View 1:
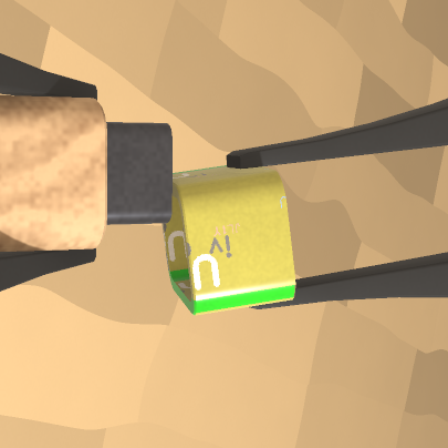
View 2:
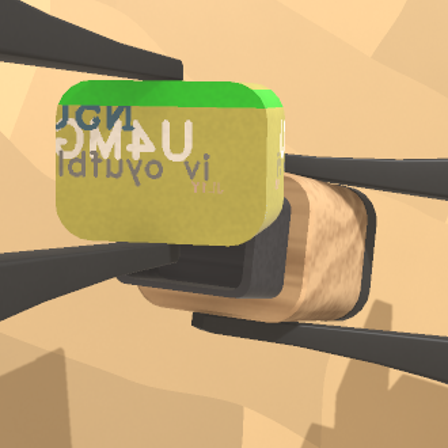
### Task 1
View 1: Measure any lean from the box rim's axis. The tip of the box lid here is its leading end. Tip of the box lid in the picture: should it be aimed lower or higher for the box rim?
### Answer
higher
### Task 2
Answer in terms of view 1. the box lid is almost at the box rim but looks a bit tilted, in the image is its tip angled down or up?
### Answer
its tip is angled down.
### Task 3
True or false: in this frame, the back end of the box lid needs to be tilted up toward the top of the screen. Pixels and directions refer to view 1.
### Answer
False
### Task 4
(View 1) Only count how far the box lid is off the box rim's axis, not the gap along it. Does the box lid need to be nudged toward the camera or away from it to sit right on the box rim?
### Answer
Away from it
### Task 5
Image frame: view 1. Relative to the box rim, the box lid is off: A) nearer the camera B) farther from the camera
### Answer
A
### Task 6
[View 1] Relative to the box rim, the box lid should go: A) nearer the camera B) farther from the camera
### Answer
B
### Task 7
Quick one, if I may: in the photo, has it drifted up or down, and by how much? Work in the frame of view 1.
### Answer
Down, 12.5 mm
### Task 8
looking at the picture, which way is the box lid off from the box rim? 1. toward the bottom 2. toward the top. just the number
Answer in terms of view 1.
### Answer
1
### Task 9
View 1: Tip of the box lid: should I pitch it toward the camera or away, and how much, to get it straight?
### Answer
Toward, 16°
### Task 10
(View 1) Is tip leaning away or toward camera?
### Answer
away
